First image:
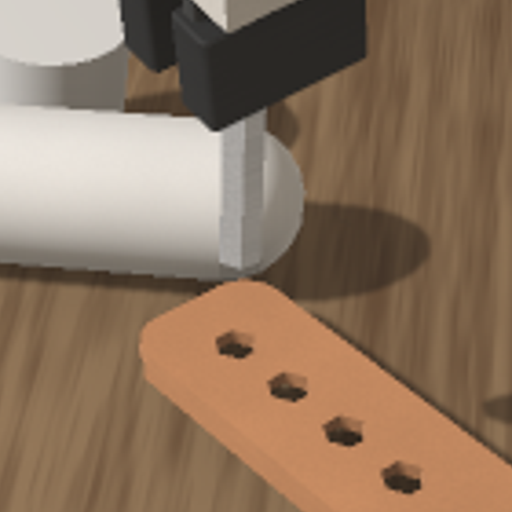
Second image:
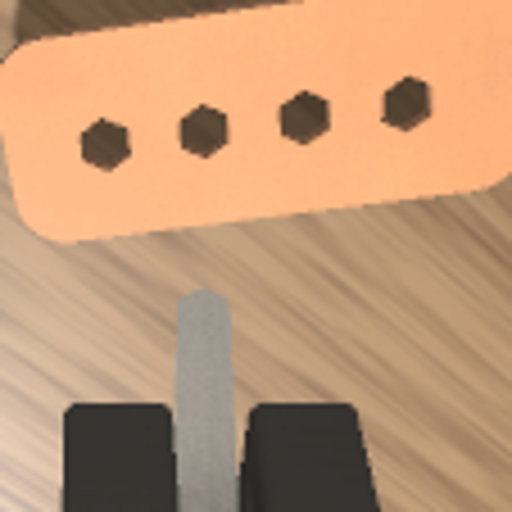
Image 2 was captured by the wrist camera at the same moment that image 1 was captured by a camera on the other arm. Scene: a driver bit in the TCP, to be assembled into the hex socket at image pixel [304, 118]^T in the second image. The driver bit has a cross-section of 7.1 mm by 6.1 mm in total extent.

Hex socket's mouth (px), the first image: (345, 431)
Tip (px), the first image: (239, 258)
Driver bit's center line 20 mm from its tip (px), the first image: (243, 146)
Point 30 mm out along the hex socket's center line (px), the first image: (364, 287)
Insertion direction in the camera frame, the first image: [0.03, 0.69, 0.73]
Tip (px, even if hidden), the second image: (202, 311)
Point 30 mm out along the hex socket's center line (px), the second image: (339, 209)
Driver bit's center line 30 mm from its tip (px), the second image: (203, 460)
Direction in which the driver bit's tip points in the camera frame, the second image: [0.08, -0.60, 0.79]
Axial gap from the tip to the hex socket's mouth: 31 mm
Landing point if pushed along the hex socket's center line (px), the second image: (190, 208)
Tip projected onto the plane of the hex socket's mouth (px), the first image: (229, 404)

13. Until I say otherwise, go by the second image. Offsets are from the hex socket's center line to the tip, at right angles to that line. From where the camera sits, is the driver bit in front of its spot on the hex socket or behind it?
behind

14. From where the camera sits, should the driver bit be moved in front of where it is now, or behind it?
in front

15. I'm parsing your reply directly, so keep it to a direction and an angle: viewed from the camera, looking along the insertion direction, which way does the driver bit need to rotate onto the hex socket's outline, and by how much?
counterclockwise 9°

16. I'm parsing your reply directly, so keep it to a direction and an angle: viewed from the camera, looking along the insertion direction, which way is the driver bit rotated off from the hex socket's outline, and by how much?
clockwise 9°

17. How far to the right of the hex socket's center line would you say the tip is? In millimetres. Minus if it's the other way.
-18

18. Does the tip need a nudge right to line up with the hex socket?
Yes

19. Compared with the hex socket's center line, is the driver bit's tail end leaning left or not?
Yes

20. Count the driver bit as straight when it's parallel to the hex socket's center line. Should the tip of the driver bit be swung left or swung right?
It should be swung left.

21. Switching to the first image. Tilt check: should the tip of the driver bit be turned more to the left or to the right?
left

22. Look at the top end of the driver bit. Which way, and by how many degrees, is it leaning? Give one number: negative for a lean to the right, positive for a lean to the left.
+2°
